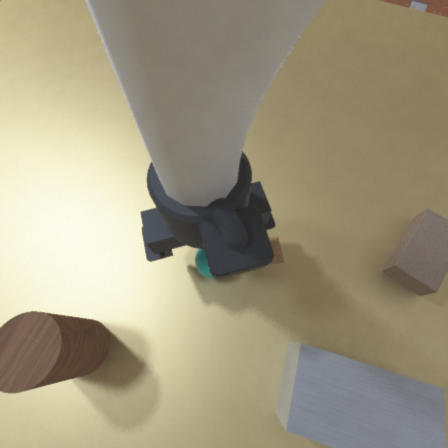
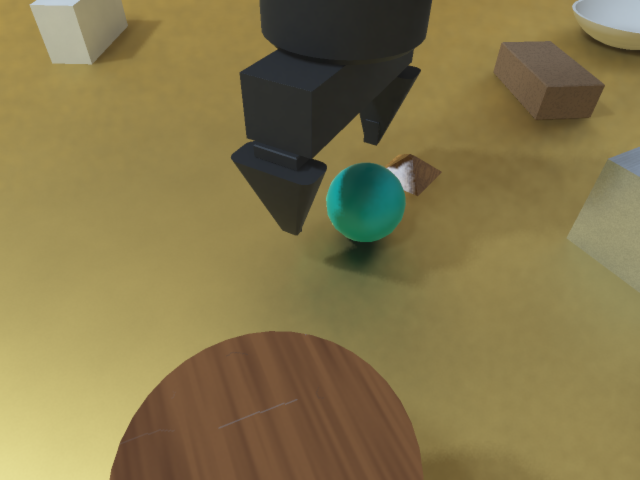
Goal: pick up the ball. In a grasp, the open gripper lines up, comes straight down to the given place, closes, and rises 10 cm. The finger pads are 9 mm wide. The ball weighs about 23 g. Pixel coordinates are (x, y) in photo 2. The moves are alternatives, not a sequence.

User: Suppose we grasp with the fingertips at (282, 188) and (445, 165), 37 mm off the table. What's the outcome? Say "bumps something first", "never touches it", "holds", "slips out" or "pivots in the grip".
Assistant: slips out

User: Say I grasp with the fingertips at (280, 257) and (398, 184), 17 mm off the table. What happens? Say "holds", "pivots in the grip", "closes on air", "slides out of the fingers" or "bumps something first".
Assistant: holds

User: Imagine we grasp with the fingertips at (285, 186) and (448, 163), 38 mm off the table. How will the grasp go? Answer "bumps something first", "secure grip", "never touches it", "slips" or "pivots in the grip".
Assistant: slips

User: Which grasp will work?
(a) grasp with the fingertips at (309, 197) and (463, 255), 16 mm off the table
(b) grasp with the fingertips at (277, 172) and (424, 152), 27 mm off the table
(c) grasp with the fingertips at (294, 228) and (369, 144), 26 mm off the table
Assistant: (a)

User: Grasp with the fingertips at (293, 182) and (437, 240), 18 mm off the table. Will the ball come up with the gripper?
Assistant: Yes

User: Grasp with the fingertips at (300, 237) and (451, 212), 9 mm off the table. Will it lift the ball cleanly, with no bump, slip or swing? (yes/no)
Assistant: yes

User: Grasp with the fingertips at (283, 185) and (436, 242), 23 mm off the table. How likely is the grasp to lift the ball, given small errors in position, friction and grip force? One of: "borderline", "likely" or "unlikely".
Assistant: borderline

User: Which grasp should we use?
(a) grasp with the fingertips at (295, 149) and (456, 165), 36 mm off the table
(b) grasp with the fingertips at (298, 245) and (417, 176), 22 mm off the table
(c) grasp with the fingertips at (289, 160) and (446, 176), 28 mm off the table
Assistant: (b)
